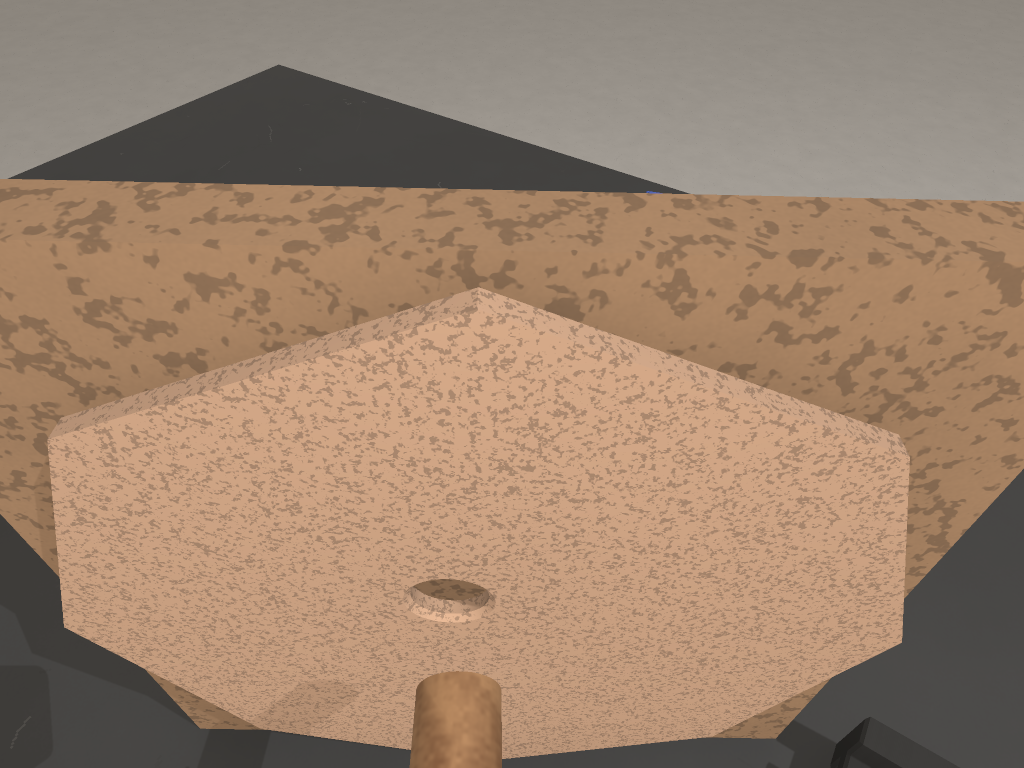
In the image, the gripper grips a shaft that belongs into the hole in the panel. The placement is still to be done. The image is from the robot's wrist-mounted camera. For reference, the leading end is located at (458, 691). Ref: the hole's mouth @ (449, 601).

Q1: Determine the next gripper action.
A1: Tilt the shaft's tail end 5° further from the camera, pivoting on its leading end. Shift the shaft 2.8 mm to the left and 2.5 mm further from the camera. Then slide it straight in.

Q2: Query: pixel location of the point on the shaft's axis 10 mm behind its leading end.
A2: (456, 755)

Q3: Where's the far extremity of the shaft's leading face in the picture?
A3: (457, 710)

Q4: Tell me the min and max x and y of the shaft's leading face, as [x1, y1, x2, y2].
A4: [416, 671, 501, 710]

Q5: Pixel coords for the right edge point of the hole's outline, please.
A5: (488, 603)

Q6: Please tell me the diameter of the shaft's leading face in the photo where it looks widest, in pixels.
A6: 85

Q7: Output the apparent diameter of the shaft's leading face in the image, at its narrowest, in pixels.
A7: 39

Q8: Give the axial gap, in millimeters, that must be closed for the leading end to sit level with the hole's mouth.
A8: 17.0 mm

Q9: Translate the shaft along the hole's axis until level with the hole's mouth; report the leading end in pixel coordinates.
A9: (464, 596)

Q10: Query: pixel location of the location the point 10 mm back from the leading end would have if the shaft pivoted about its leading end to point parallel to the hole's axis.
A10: (454, 757)

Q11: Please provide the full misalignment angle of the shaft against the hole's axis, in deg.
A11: 5
